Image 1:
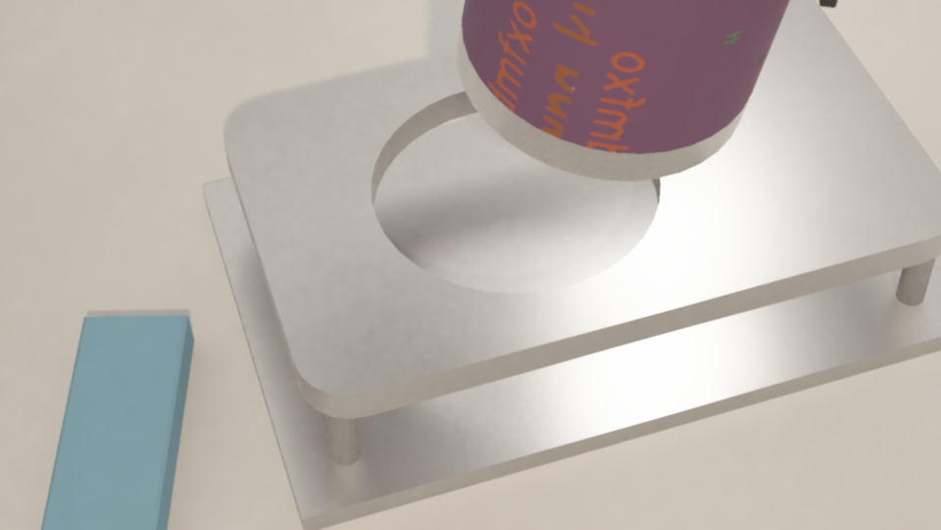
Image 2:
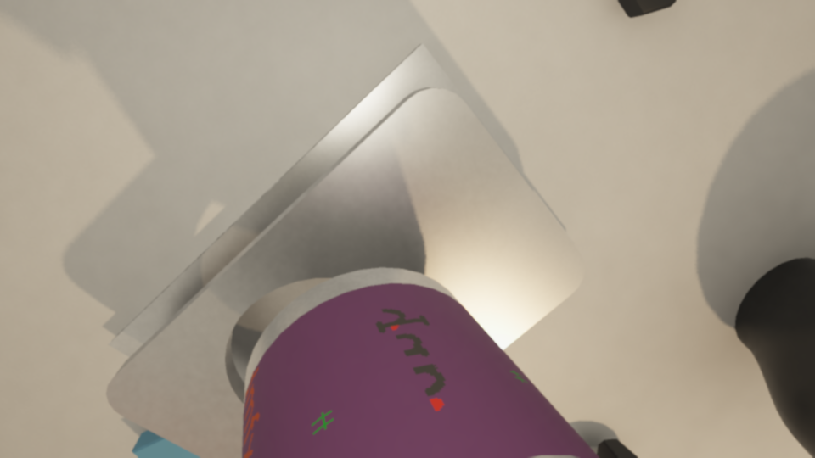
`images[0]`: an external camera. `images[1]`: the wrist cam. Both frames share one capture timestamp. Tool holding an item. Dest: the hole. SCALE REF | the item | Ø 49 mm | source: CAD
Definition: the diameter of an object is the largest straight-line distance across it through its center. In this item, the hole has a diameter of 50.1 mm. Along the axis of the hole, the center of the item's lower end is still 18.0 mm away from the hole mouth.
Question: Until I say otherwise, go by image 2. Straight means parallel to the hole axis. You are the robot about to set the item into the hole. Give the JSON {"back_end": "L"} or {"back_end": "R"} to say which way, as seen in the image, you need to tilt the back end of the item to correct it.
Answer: {"back_end": "L"}

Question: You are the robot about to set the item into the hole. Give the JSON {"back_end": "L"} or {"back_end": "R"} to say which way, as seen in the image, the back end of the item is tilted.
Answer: {"back_end": "R"}

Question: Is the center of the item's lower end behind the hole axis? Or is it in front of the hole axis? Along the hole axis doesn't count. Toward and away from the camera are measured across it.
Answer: In front

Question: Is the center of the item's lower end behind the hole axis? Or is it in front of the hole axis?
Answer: In front

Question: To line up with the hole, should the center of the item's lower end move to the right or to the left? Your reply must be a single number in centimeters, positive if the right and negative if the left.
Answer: -0.97

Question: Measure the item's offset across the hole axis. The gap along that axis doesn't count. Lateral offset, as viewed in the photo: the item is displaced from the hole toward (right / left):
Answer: Right

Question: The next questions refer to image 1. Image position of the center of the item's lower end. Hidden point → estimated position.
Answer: (599,75)

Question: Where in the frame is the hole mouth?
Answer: (515,182)

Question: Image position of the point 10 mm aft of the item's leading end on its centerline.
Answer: (612,33)

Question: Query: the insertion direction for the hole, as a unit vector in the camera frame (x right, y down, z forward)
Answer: [0.03, 0.66, 0.75]

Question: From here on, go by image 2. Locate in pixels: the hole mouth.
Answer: (325,361)

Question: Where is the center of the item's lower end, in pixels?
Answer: (366,365)

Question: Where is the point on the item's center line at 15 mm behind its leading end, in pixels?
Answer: (386,417)

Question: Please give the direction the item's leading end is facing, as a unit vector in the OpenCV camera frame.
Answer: [-0.34, -0.35, 0.87]

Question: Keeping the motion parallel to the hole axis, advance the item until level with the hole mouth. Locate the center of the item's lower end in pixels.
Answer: (362,319)

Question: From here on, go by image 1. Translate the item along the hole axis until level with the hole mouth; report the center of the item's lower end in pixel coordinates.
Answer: (596,152)
